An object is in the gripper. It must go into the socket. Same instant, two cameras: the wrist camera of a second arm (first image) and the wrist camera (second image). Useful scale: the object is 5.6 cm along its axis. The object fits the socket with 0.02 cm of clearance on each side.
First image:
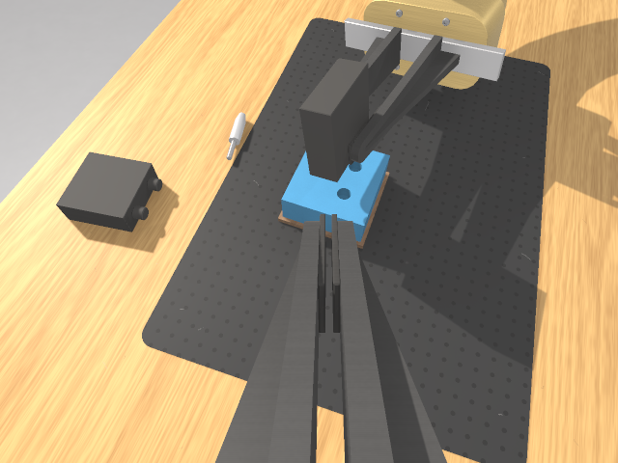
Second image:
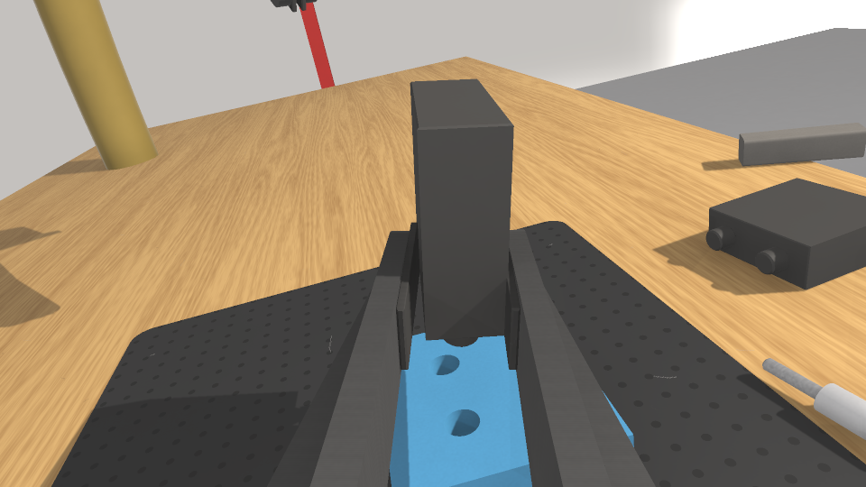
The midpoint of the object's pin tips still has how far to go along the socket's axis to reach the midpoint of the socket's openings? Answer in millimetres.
21.9 mm

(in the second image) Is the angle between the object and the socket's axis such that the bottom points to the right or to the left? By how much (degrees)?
9° left

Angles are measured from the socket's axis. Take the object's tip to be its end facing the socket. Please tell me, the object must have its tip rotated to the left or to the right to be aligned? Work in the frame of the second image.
To the right.

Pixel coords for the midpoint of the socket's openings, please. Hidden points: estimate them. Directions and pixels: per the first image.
(349, 179)

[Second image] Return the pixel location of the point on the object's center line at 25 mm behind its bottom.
(454, 225)

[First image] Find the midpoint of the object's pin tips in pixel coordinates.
(341, 162)

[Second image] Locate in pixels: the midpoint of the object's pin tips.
(455, 309)

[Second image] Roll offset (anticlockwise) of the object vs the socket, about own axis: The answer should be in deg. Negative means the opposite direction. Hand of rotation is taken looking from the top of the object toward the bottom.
-6

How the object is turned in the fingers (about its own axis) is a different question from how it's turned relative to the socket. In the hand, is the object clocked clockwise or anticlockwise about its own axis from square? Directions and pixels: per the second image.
Anticlockwise

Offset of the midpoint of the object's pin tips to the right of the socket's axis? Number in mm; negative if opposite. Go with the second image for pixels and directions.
5.6

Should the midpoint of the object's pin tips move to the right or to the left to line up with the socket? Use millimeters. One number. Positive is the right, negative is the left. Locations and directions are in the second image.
-5.6

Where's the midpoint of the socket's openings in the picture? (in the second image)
(452, 391)

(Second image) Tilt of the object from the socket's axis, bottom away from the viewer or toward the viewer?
Away

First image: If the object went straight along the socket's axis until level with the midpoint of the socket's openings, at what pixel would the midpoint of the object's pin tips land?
(338, 183)

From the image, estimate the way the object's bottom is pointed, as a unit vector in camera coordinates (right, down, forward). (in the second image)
[0.03, 0.89, 0.45]

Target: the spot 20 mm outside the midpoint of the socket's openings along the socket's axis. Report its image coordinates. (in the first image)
(352, 160)

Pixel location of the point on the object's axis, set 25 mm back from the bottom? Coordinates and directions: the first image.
(338, 130)

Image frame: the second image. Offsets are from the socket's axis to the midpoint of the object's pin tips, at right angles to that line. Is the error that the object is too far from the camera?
Yes

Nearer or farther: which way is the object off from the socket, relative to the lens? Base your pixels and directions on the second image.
Farther

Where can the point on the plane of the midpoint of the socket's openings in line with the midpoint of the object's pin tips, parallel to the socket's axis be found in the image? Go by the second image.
(468, 373)

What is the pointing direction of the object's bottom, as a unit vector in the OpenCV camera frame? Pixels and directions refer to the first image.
[0.12, 0.60, 0.79]
